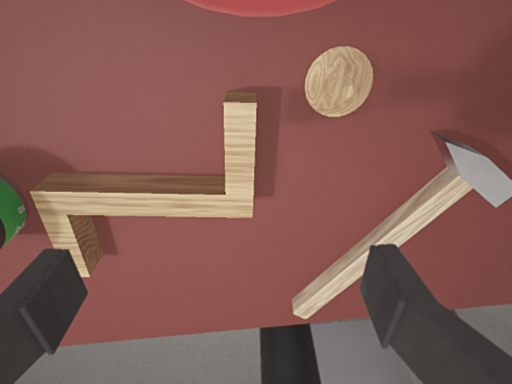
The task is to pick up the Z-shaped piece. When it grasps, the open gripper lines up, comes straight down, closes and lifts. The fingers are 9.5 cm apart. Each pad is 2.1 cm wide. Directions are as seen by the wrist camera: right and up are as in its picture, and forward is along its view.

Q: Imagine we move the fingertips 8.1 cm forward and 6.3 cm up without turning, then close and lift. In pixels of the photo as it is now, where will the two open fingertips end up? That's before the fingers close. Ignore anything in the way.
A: (159, 131) and (316, 129)

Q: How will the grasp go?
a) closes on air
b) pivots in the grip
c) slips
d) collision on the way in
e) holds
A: a

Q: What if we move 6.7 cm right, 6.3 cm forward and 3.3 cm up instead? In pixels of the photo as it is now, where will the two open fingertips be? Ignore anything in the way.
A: (271, 180) and (444, 178)
